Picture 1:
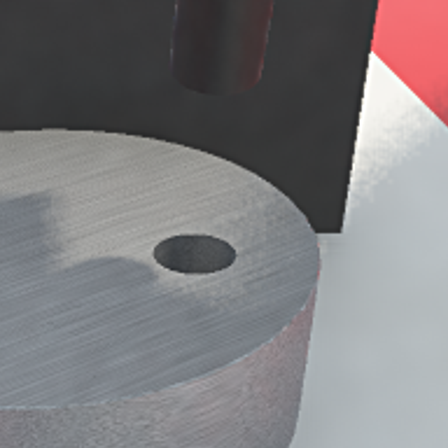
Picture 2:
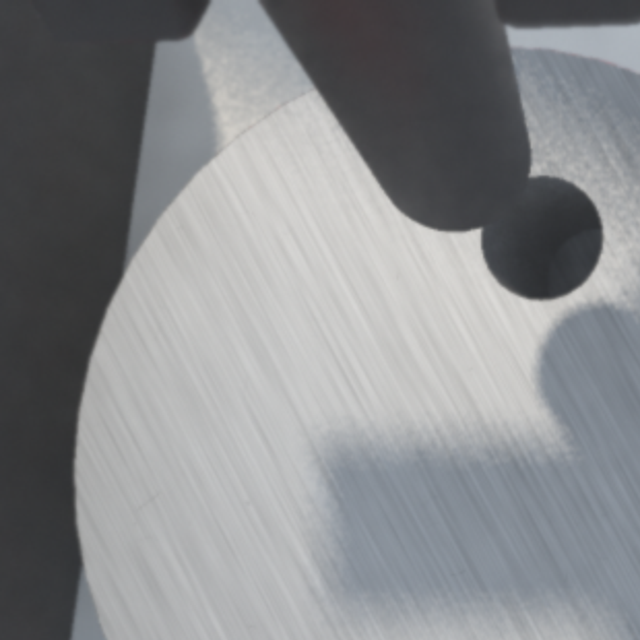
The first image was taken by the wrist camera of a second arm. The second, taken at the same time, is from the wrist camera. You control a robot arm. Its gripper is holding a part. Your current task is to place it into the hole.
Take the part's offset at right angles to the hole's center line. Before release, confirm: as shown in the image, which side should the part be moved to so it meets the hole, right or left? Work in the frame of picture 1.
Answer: Left
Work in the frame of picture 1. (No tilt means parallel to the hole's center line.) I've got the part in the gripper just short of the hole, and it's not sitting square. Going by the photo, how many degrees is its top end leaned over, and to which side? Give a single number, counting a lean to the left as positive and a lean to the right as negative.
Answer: -4°
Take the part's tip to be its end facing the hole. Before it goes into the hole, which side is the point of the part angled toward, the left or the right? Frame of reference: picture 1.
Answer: It's angled toward the left.
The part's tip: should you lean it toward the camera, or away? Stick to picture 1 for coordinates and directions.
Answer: toward
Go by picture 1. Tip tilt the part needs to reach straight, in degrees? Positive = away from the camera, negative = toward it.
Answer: -12°
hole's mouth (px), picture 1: (194, 253)
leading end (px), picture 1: (215, 68)
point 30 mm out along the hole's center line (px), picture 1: (204, 87)
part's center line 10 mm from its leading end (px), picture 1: (223, 9)
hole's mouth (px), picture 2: (541, 238)
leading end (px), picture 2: (453, 155)
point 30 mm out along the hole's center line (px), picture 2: (462, 178)
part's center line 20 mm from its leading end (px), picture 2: (423, 85)
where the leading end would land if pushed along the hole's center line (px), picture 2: (542, 226)
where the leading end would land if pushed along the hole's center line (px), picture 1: (202, 253)
